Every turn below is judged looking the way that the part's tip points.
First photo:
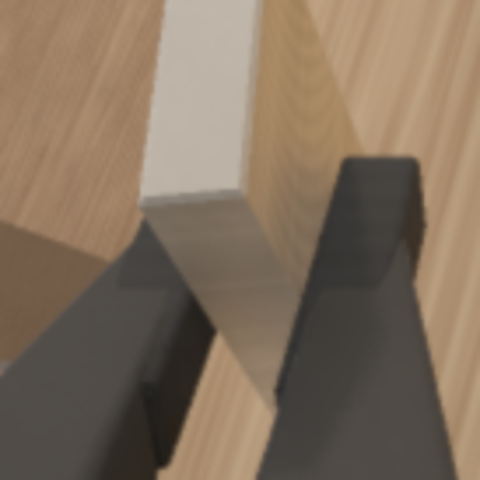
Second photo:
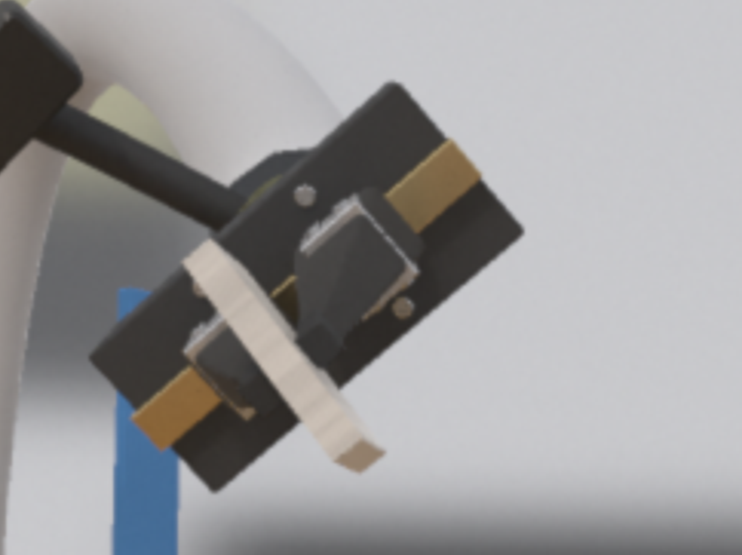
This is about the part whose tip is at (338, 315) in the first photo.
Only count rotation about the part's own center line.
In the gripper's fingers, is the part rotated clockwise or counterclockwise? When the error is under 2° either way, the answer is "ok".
counterclockwise

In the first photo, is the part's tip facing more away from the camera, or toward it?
away
